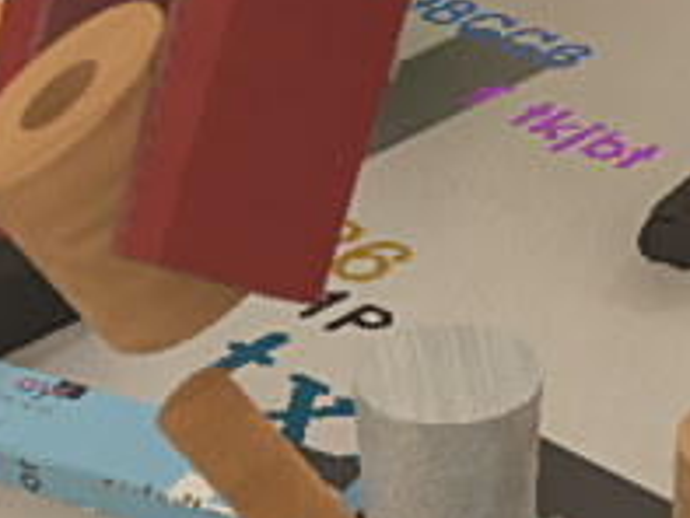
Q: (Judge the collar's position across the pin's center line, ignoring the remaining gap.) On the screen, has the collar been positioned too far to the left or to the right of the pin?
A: It has been positioned too far to the right.

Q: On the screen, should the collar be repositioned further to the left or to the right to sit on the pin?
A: It should be repositioned further to the left.

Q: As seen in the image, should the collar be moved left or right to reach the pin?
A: Left

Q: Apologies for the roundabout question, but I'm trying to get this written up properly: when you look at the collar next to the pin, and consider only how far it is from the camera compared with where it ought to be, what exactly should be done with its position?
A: Move it closer to the camera
